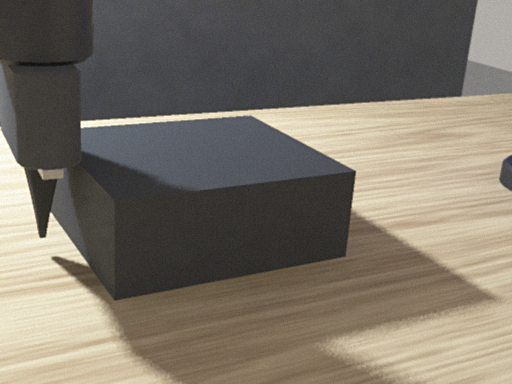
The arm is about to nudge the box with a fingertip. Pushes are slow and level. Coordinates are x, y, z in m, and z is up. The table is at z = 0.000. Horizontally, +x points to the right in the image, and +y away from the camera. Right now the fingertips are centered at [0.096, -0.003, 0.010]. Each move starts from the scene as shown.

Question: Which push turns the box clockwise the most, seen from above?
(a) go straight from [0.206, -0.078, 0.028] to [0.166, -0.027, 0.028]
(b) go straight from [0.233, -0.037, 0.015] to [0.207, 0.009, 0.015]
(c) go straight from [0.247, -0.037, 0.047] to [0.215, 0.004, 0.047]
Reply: (a)

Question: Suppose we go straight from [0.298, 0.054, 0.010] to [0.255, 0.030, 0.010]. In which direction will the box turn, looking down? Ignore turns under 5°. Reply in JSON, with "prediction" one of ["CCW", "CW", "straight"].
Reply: {"prediction": "CW"}

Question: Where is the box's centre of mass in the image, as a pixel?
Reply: [194, 192]

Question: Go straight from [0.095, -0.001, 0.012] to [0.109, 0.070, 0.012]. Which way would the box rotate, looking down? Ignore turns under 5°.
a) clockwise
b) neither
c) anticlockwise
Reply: a

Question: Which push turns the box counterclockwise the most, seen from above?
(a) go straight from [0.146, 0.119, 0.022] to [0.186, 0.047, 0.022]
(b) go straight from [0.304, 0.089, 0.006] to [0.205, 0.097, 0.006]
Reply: (b)

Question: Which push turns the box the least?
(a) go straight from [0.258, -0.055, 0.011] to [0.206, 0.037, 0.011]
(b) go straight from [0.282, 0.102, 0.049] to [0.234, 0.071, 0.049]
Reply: (b)
